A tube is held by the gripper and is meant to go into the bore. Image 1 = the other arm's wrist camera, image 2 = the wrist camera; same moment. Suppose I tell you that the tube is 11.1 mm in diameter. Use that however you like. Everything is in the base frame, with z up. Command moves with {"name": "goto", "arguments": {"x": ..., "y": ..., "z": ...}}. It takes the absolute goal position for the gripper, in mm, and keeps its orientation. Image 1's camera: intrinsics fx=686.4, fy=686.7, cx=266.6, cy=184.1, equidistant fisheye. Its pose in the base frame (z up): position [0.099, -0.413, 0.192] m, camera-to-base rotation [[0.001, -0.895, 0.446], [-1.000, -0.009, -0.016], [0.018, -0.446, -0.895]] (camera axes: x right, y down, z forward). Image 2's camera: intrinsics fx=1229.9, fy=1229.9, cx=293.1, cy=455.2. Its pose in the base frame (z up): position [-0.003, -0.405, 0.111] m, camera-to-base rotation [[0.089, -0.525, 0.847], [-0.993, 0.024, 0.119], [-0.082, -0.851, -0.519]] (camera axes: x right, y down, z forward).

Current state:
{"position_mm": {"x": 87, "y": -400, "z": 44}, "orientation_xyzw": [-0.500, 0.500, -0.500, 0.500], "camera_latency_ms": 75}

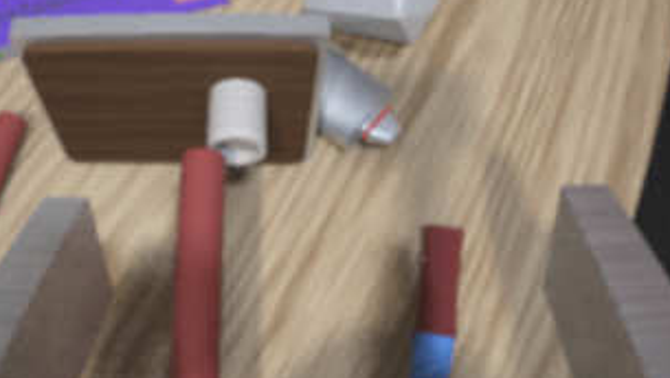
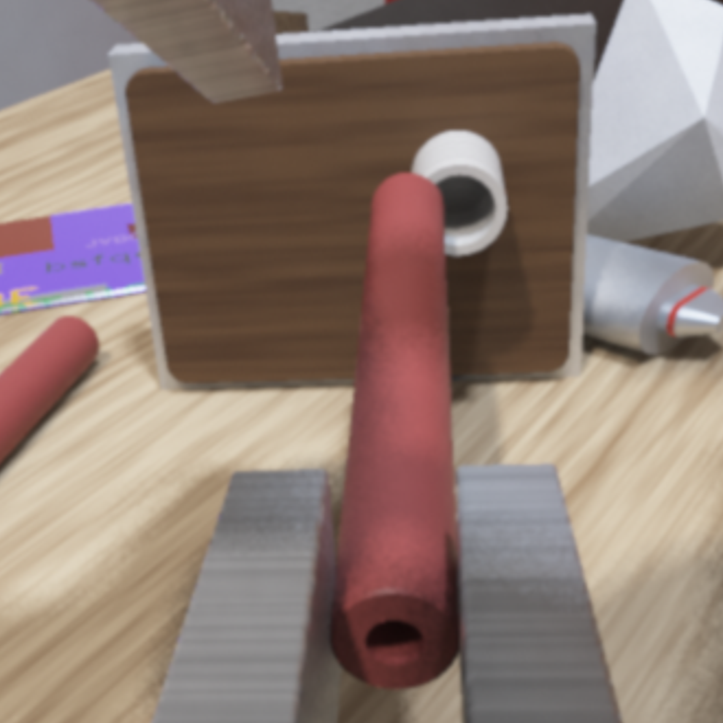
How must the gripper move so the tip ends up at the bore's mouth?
{"name": "goto", "arguments": {"x": 90, "y": -408, "z": 42}}

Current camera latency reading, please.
75 ms

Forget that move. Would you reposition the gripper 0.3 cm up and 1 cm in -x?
{"name": "goto", "arguments": {"x": 77, "y": -400, "z": 47}}
